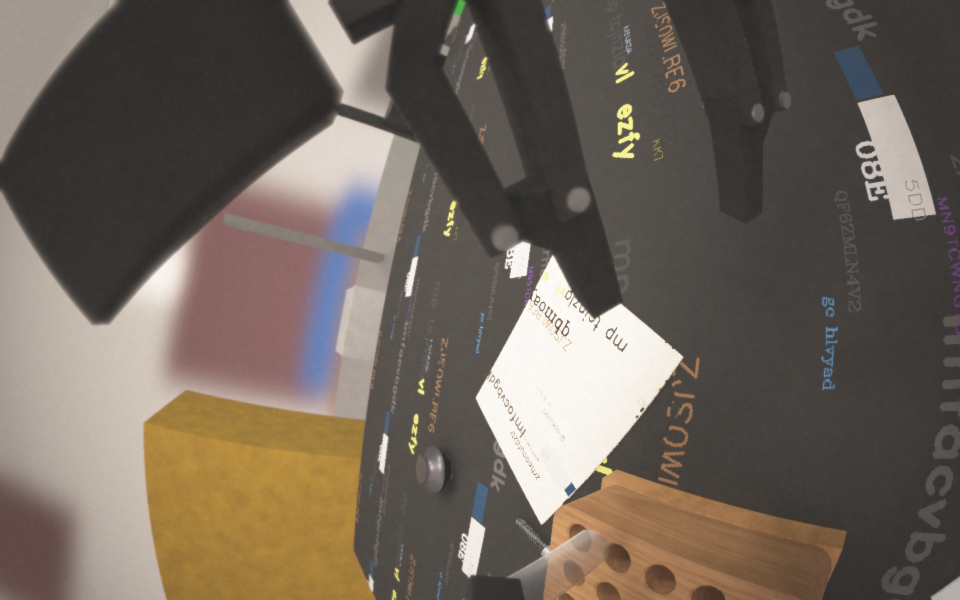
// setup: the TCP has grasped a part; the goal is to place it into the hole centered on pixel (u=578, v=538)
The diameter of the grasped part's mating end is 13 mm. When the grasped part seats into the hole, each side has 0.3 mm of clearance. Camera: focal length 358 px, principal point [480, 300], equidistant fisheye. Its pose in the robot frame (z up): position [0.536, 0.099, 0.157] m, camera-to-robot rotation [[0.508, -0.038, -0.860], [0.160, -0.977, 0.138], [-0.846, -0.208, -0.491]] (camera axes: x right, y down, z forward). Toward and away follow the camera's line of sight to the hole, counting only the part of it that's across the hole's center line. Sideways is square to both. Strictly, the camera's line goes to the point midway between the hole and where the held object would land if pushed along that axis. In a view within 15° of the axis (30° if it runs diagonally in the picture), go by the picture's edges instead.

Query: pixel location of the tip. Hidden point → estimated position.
[593, 545]
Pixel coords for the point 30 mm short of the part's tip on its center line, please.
[535, 586]
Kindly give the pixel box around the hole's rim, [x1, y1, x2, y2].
[567, 524, 590, 552]
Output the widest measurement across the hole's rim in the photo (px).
30 px
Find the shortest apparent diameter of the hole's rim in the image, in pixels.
20 px
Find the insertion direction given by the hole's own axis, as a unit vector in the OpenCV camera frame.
[0.86, 0.05, 0.51]
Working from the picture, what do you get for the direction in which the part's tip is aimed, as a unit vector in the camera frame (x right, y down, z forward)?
[0.73, 0.12, 0.67]
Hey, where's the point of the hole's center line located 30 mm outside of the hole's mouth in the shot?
[520, 564]
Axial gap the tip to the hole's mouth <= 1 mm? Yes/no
no
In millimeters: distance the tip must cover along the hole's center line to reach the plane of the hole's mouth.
19.1 mm
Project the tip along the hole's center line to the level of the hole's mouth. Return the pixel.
[628, 525]
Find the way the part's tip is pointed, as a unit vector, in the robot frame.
[-0.21, 0.09, -0.97]
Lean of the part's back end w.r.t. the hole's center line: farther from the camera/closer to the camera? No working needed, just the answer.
closer
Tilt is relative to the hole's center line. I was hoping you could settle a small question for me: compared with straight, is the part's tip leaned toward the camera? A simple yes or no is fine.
No
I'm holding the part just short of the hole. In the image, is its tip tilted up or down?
Up
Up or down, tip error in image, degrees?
Up 6°
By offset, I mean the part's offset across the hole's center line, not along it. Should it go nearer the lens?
No
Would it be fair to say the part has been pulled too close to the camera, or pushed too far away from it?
pulled
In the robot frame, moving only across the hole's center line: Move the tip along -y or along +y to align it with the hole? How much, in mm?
-y, 17.3 mm
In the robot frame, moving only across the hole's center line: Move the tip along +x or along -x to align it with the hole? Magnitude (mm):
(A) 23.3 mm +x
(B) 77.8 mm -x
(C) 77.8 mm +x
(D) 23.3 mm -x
D
